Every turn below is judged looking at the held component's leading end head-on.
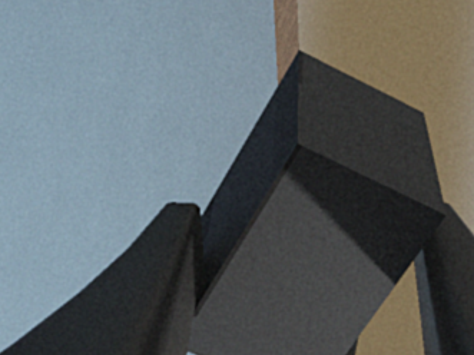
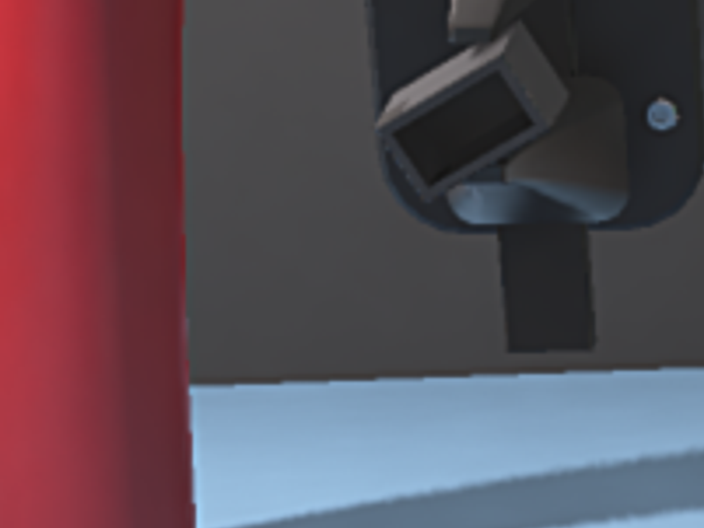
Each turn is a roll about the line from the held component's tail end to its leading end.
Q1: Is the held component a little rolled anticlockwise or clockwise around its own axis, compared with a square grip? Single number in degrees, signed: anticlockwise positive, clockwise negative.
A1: 29
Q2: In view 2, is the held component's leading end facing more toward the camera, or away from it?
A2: Toward
